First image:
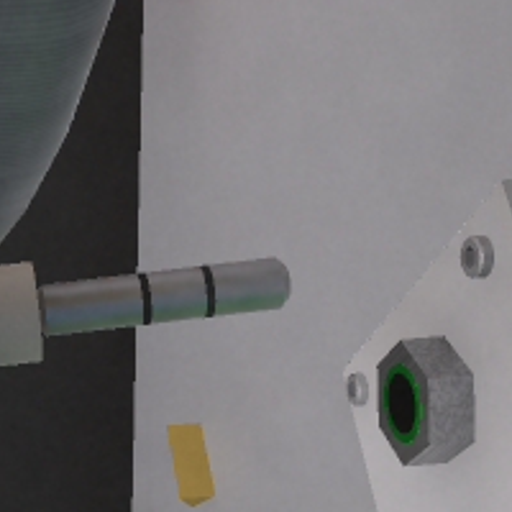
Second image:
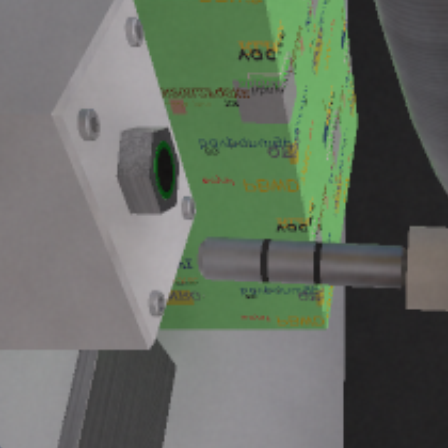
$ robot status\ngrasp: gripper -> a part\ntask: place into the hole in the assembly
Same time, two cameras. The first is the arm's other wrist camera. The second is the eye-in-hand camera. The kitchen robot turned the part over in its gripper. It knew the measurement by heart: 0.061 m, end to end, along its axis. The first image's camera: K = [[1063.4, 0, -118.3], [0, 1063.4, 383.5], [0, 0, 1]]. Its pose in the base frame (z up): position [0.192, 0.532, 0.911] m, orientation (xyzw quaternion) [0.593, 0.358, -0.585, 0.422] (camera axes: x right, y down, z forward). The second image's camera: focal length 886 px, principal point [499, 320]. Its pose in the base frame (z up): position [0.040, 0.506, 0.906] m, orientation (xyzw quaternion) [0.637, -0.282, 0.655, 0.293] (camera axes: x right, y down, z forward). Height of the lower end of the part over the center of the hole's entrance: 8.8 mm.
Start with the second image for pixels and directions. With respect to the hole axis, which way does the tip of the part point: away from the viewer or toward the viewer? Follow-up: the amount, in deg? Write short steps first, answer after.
If it were straight, the part would be seen about 73° from end-on
It's seen about 76° from end-on
Its rear end leans 76 - 73 = 3° away from the viewer, so its tip points toward the viewer
So: Toward, 3 degrees

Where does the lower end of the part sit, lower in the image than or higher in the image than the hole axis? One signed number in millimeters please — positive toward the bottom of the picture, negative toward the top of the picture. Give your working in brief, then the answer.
Tip at [201, 257], hole at [165, 170]
Gap along the axis ≈ 8.8 mm
Pushed straight in, it lands at [140, 257]
Its miss has a component of 87.4 px toward the bottom of the picture
Scale that way ≈ 6.66 px/mm
Offset = 87.4 / 6.66 = 13.1 mm
So: 13.1

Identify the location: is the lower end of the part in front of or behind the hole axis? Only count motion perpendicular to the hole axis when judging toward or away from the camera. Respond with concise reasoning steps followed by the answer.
The second image: tip at [201, 257], hole at [165, 170]
The first image: tip at [285, 282], hole at [401, 403]
Let g be the gap along the axis, d the offset away from the second image's camera, and s the offset downward in the second image
s ≈ 13.1 mm
In the second image it looks 4.4 mm out along the axis: 0.95 g + 0.32 d - 0.01 s = 4.4
In the first image it looks -15.7 mm across the axis (down is positive): 0.93 d - 0.37 s = -15.7
Solving: g = 8.7 mm, d = -11.7 mm
So: In front

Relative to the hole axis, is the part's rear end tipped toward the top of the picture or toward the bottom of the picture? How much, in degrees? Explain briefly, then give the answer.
Tip at [201, 257]
30 mm back along its center line: [408, 267]
If it were straight, that would be at [407, 259]
The difference has a component of 9.1 px toward the bottom of the picture
At about 6.77 px/mm, that's 9.1 / 6.77 = 1.3 mm
Its rear end leans asin(1.3 / 30) = 2° that way, so its tip points toward the top of the picture
So: Down, 2 degrees

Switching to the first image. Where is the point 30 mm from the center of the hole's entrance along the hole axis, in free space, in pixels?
[133, 425]

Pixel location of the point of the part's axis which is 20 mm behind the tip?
[118, 302]

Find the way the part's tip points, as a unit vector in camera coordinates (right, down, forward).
[0.99, -0.11, -0.10]

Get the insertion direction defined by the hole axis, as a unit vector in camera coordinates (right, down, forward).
[1.00, -0.08, -0.04]

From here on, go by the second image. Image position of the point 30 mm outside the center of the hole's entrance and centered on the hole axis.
[357, 171]

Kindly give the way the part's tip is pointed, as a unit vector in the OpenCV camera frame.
[-1.00, -0.04, -0.08]

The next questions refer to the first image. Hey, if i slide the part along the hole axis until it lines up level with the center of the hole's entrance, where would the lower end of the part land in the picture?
[358, 275]
